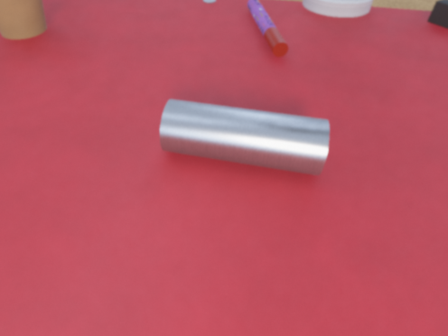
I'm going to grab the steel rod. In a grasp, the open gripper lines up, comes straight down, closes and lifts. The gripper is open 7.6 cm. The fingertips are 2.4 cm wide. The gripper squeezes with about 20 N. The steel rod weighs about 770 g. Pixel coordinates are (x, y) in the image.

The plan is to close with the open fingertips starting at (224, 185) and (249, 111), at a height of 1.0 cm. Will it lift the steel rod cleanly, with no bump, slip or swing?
Yes
